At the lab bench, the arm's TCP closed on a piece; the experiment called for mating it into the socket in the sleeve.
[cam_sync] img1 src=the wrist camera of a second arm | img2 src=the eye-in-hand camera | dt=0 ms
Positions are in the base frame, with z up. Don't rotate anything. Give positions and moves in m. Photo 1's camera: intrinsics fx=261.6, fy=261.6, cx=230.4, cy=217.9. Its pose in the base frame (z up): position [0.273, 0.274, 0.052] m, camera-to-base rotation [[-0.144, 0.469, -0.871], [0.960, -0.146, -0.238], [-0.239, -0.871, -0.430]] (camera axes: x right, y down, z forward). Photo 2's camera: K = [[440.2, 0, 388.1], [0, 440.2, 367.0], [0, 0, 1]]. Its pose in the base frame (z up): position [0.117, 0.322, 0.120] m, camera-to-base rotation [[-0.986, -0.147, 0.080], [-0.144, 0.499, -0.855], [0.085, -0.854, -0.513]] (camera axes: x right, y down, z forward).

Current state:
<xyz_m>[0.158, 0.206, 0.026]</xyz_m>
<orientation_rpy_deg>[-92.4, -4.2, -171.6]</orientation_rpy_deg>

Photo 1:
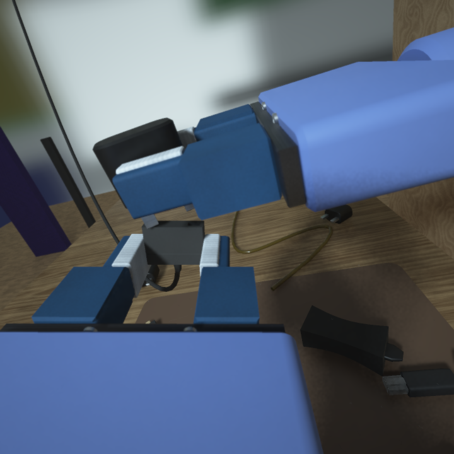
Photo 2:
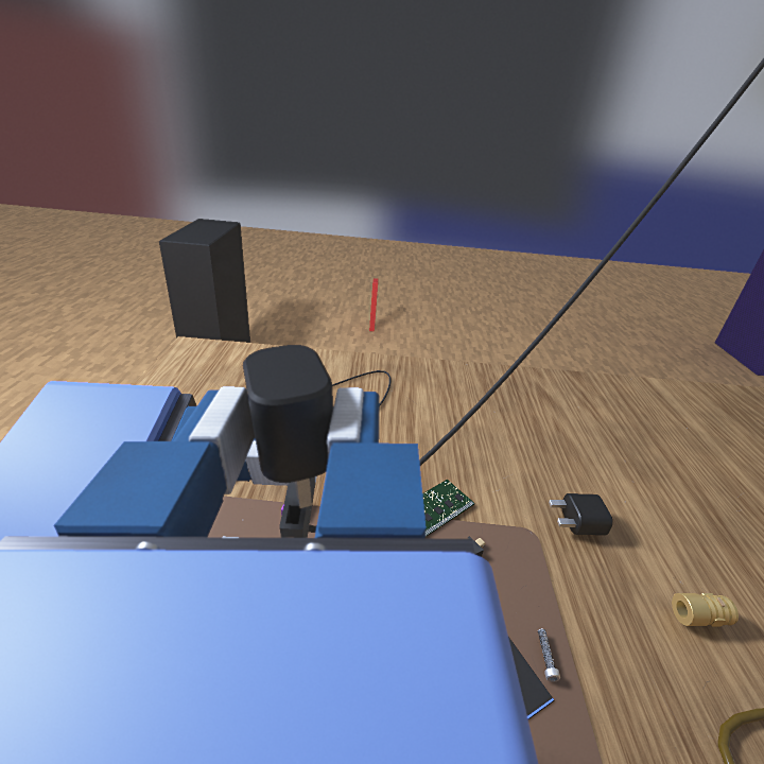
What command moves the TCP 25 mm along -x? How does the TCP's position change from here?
[-0.025, 0.000, 0.000]

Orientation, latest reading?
[-92.4, -4.2, -171.6]
